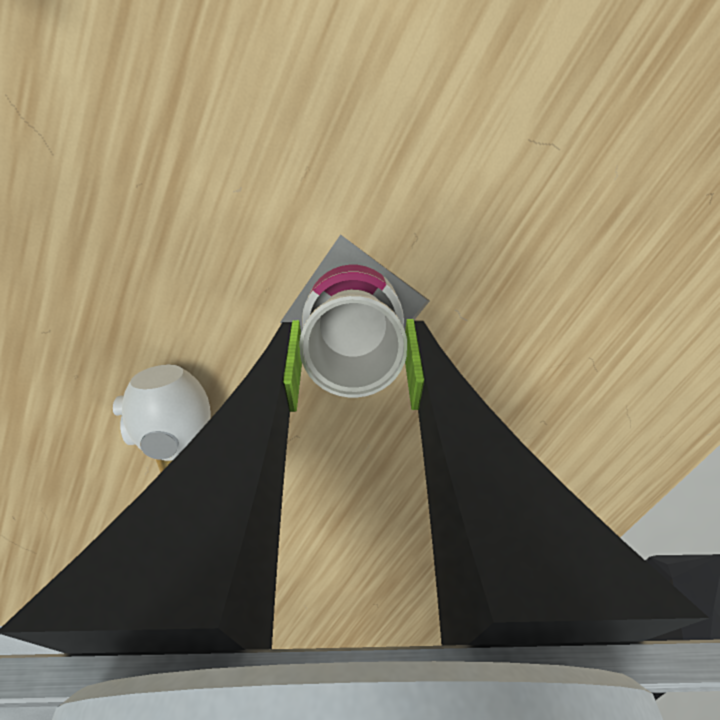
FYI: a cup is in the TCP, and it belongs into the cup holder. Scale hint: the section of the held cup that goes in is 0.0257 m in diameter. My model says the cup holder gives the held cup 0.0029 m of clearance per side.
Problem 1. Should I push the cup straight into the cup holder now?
Yes. It's lined up and straight, so push it straight in.
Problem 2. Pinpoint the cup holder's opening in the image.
(353, 323)
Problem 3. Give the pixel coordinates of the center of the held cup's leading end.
(353, 325)
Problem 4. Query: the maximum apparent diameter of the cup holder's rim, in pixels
87 px
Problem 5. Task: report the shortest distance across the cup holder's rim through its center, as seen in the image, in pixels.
83 px
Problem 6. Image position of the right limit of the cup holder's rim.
(396, 323)
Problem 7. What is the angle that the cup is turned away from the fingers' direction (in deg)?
24 degrees
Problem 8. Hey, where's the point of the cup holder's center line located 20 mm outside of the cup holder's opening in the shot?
(353, 342)
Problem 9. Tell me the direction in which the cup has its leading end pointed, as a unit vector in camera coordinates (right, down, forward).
[-0.02, -0.38, 0.93]
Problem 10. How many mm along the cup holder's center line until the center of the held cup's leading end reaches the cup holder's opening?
0 mm
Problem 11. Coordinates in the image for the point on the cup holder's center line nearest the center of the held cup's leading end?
(353, 323)
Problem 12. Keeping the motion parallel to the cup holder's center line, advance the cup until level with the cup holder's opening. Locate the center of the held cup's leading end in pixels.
(353, 324)
